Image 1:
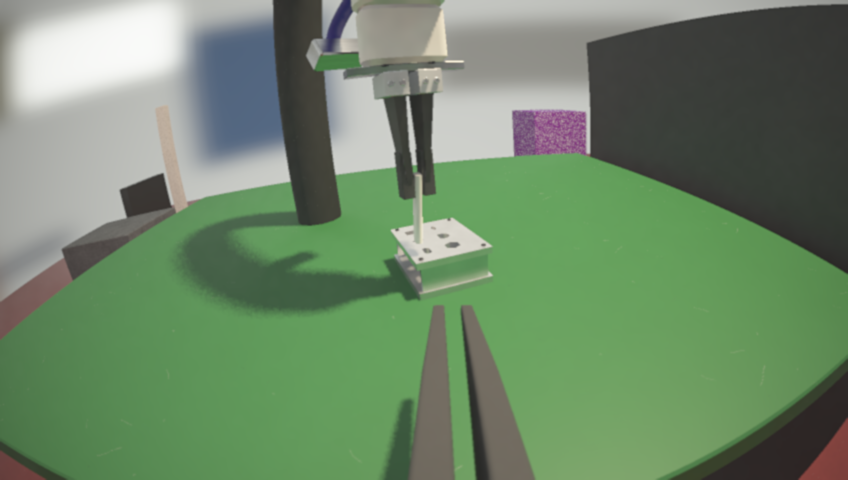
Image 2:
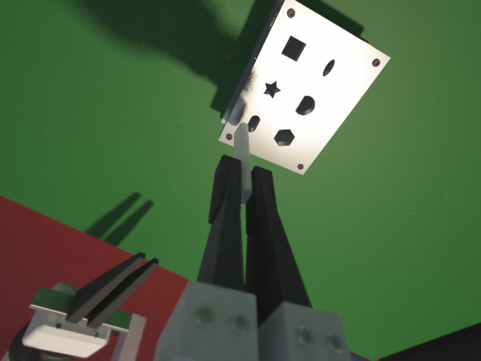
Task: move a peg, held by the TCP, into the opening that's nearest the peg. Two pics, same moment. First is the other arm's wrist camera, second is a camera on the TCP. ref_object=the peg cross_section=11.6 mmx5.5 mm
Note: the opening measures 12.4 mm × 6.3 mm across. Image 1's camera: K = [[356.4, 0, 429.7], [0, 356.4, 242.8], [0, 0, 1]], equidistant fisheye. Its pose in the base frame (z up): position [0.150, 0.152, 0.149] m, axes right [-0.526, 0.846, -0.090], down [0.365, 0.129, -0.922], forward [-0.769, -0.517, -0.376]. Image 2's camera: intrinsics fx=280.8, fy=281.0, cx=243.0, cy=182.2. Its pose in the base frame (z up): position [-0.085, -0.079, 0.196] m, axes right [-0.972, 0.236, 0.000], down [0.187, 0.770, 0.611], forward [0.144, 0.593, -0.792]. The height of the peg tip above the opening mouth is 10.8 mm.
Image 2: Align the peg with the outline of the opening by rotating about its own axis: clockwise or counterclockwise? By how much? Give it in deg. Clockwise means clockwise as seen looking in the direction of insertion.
3 degrees counterclockwise
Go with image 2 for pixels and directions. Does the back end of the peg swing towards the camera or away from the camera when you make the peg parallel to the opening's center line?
towards
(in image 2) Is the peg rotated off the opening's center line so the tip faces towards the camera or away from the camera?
towards
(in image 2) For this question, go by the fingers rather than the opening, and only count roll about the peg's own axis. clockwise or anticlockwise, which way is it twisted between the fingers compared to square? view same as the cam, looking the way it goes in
clockwise
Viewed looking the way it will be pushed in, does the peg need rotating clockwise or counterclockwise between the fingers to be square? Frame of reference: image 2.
counterclockwise
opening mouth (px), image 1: (426, 250)
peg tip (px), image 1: (418, 241)
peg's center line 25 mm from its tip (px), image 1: (417, 211)
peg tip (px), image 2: (240, 130)
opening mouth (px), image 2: (253, 123)
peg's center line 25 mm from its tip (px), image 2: (241, 156)
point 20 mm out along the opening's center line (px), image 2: (254, 139)
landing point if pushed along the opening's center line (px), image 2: (241, 122)
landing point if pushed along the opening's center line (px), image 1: (419, 253)
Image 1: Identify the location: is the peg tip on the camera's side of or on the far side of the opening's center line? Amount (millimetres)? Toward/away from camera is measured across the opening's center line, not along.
4.2 mm to the camera's side
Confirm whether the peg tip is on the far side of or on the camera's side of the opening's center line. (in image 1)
camera's side
